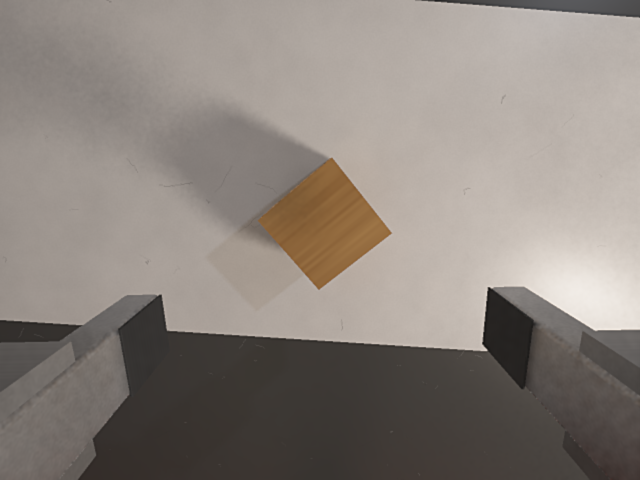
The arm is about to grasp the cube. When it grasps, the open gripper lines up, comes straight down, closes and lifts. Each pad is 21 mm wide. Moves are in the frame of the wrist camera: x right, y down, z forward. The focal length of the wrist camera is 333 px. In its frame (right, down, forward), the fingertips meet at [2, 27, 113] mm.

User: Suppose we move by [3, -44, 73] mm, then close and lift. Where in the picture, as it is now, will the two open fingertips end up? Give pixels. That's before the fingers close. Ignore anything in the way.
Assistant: [231, 212] and [424, 207]

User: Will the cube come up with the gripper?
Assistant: Yes.

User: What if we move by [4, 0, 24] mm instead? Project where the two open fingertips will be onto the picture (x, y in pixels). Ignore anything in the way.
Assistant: [202, 308] and [464, 302]

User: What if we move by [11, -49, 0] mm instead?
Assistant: [199, 178] and [518, 170]

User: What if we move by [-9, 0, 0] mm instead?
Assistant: [140, 323] and [458, 316]

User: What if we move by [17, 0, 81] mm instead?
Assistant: [258, 288] and [444, 284]
